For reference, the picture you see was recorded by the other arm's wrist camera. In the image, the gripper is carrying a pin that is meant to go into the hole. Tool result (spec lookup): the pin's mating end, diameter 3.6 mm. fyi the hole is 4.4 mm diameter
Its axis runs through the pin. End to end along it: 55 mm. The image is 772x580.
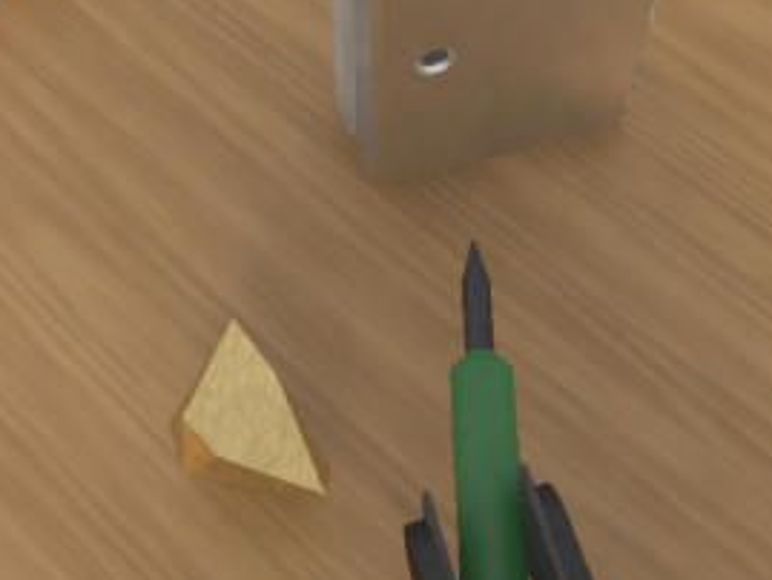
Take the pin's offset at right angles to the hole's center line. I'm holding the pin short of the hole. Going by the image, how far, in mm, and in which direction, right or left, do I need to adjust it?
2.9 mm, right

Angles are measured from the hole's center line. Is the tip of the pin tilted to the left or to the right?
The tip is tilted to the right.

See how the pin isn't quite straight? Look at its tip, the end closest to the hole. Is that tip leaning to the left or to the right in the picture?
Right

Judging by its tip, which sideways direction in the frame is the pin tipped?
Right

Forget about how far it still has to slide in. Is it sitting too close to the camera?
Yes

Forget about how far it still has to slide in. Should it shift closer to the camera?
No
